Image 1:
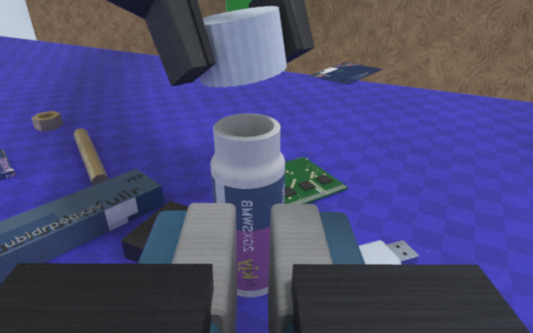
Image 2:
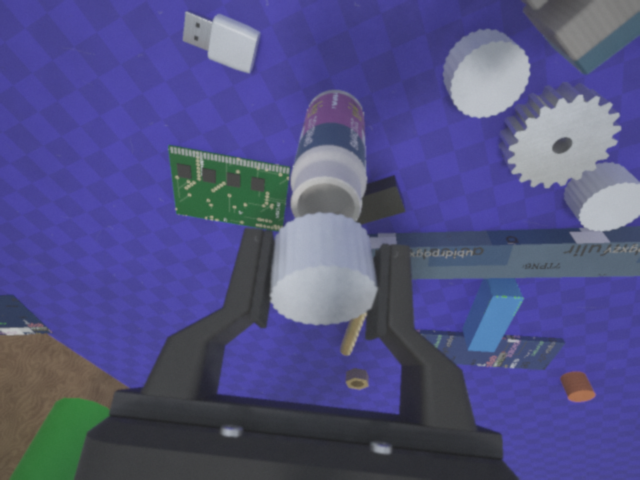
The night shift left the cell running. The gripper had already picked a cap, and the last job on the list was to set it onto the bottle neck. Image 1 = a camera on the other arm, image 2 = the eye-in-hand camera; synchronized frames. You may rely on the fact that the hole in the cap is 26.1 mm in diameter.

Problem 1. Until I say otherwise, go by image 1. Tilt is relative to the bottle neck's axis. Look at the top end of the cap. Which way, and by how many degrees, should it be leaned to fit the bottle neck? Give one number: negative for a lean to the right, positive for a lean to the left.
-9°
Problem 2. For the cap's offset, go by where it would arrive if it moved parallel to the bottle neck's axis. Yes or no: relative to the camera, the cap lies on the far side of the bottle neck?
Yes
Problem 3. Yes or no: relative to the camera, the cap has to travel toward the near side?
Yes
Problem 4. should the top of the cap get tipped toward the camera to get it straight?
yes
